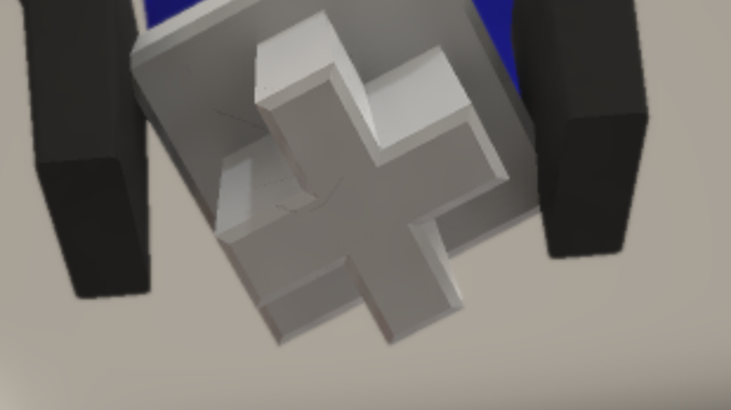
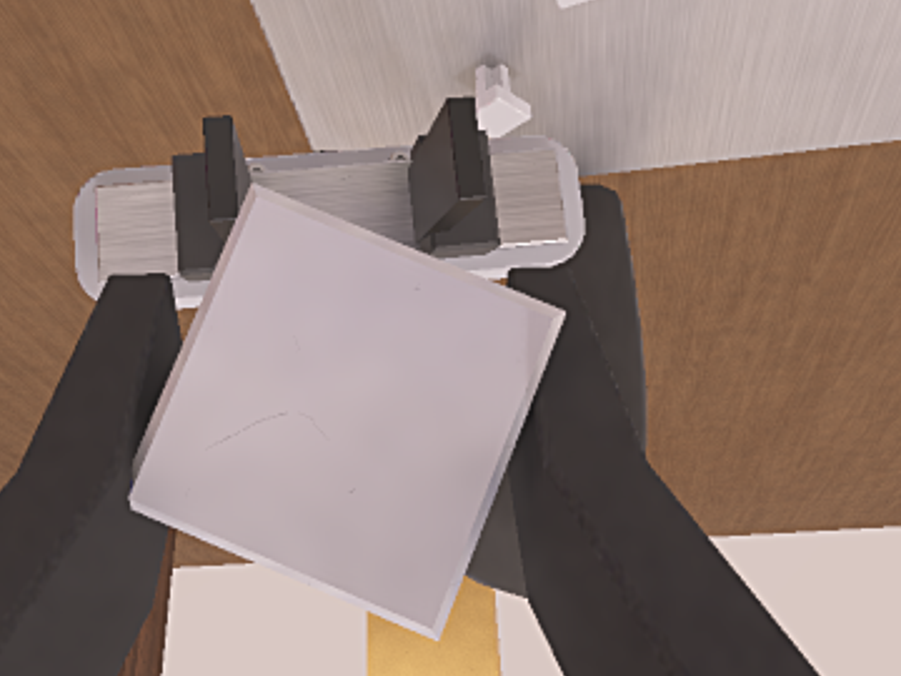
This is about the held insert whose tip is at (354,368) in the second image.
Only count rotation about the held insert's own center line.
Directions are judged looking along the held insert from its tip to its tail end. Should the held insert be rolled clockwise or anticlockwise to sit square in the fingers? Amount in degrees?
clockwise, 23 degrees
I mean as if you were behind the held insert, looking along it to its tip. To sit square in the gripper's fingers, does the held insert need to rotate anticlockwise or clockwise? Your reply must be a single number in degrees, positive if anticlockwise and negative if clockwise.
+23
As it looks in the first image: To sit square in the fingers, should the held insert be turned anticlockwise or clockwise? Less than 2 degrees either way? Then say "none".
clockwise
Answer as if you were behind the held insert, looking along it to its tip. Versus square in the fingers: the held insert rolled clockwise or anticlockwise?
clockwise
